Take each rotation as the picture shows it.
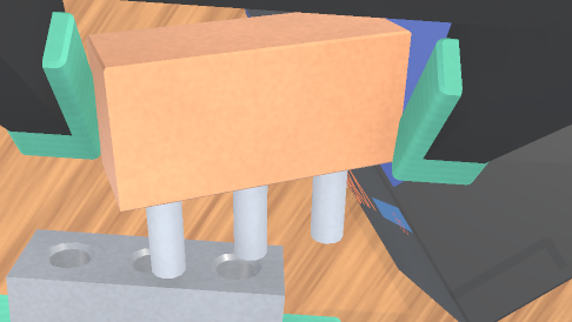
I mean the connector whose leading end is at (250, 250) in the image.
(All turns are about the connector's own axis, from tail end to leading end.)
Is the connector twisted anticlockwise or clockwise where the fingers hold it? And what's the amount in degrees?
anticlockwise, 21°

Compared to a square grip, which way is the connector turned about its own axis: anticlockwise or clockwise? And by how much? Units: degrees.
anticlockwise, 21°
